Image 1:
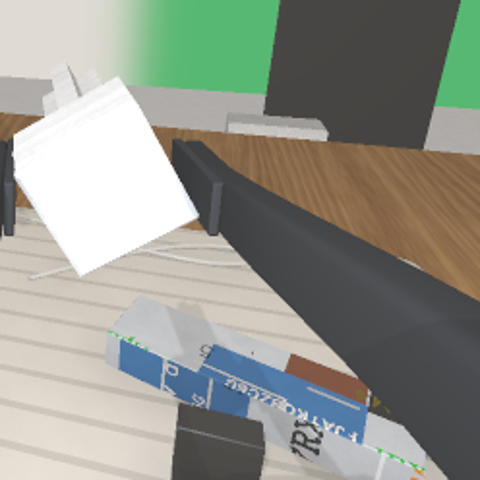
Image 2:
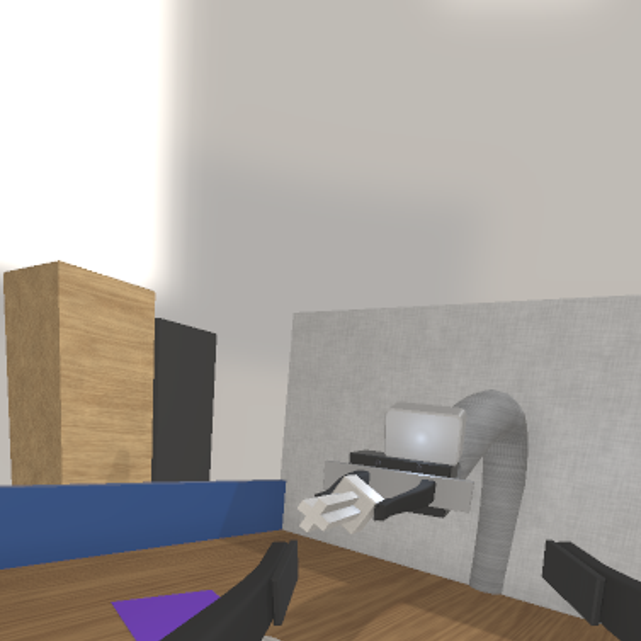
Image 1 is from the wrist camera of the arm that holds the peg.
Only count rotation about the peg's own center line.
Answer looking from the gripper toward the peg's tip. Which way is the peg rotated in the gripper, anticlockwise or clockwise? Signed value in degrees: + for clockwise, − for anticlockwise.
-30.9
